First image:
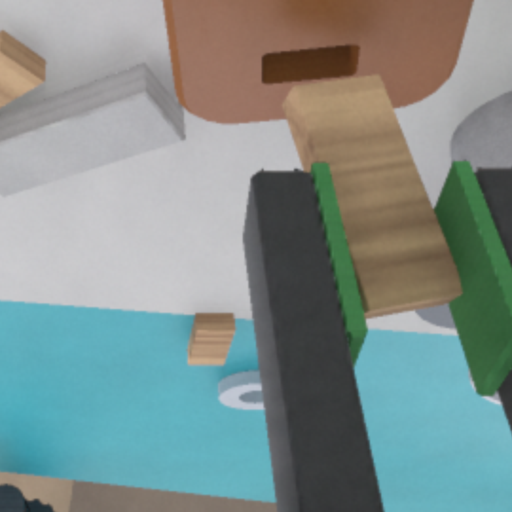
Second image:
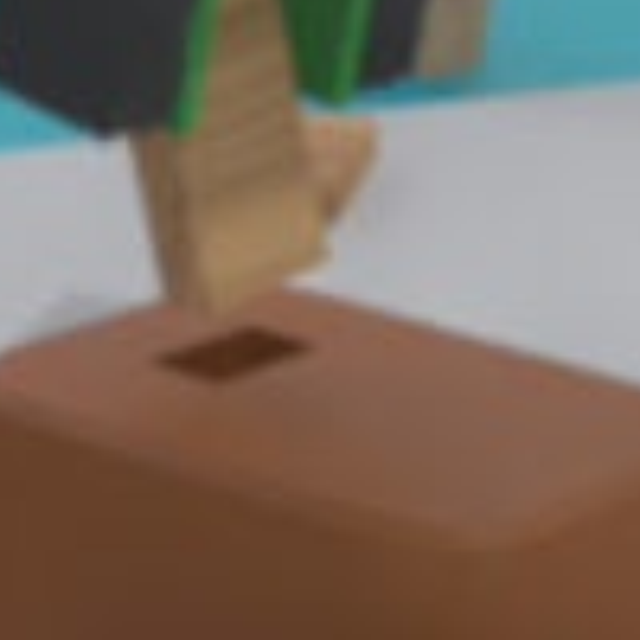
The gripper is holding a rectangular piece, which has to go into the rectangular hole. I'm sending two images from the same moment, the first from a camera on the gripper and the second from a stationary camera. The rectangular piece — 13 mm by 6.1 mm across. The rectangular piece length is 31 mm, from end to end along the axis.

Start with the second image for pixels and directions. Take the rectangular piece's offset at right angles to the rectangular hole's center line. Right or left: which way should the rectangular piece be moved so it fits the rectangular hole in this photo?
left
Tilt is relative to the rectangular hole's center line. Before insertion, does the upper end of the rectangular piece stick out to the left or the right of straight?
left
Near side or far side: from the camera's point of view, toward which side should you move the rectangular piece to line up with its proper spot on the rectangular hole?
Far side
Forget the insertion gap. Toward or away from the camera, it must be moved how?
Away from the camera
